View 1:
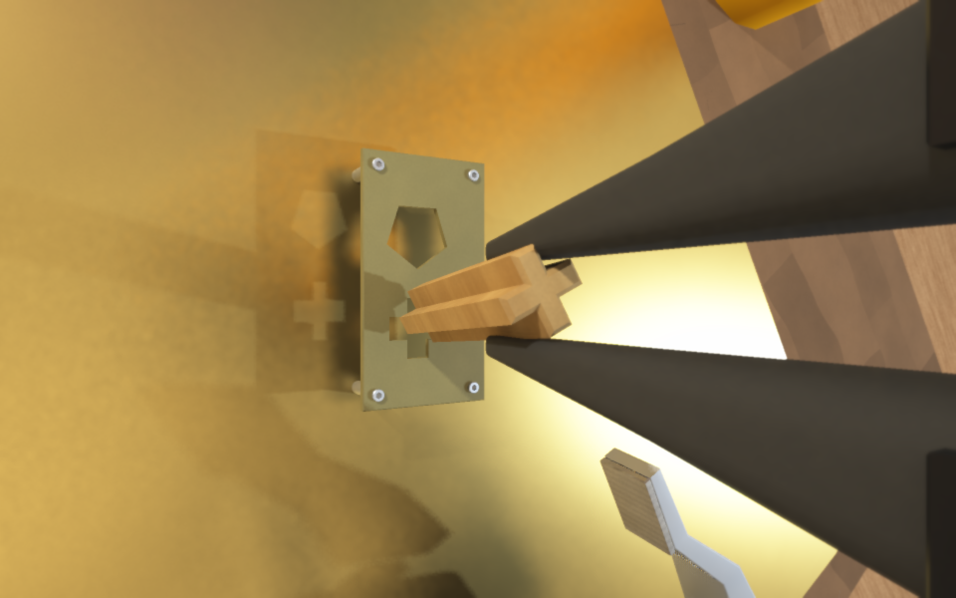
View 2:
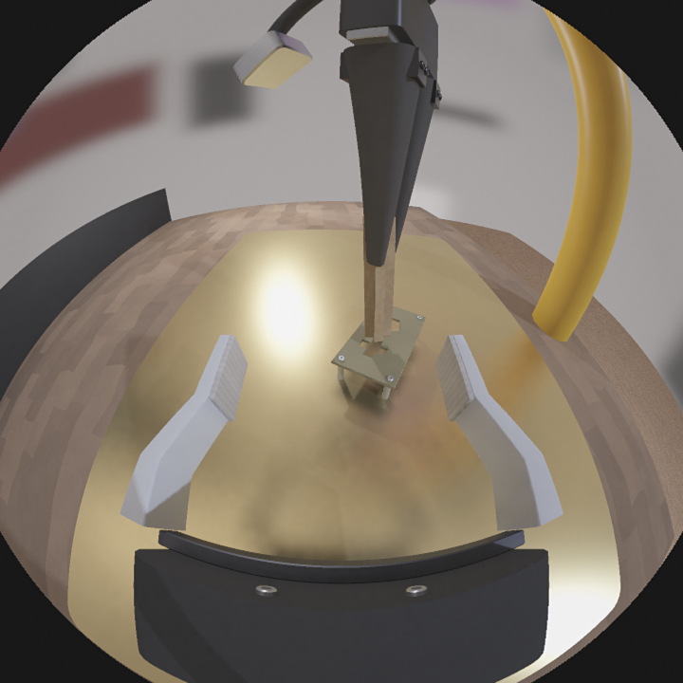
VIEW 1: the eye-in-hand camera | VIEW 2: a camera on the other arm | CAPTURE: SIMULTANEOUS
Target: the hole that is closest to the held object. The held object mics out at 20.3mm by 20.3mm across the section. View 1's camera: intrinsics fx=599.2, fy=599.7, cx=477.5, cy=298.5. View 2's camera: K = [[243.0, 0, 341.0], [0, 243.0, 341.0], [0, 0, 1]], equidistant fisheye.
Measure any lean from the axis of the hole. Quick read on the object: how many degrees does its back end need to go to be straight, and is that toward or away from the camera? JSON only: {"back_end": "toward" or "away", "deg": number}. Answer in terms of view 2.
{"back_end": "toward", "deg": 7}
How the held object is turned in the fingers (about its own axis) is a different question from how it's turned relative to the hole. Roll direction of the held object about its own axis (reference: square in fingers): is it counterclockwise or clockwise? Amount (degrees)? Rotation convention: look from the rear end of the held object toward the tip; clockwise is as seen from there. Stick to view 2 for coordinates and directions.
Counterclockwise, 26°
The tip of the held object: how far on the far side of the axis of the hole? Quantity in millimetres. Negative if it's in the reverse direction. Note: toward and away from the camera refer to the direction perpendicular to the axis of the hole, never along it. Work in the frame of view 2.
5.5
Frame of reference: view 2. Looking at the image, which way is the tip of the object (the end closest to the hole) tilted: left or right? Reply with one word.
right
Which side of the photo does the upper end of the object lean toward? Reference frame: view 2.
The left.
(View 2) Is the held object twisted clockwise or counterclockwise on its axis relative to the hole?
Counterclockwise
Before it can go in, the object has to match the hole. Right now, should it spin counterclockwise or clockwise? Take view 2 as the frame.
clockwise
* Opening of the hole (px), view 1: (417, 328)
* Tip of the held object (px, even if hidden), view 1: (427, 313)
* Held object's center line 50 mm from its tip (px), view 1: (477, 303)
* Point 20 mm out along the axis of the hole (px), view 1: (441, 330)
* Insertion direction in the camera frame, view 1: [-0.49, 0.00, 0.87]
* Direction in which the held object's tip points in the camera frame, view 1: [-0.36, 0.08, 0.93]
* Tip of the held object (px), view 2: (377, 335)
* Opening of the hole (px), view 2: (373, 347)
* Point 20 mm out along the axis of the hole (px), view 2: (376, 327)
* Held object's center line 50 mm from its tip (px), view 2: (378, 274)
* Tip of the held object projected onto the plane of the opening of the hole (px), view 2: (376, 342)
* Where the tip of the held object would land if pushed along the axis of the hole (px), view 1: (418, 312)
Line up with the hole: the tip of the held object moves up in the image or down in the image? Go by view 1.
Down
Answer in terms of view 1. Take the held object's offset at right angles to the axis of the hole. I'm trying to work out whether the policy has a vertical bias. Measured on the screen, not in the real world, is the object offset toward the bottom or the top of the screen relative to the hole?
Top
